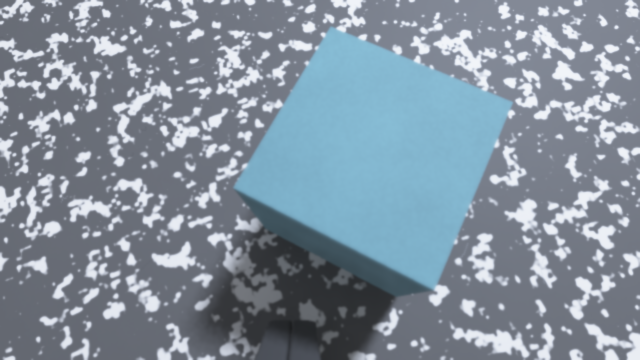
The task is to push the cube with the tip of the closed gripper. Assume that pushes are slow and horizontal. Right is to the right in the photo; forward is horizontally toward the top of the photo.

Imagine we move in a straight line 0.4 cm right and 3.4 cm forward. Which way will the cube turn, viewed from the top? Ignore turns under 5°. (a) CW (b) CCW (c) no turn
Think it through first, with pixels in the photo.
The push goes from (292, 327) to (307, 207).
In the photo, it goes mostly up.
The center of mass is at (367, 176). Projected to the push's height, it's at (362, 192).
The push's line passes left of the center of mass.
Pushing up, left of the center of mass, turns it clockwise.
Answer: a

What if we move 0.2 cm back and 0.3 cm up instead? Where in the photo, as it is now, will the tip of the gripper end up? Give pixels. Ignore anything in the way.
(291, 334)
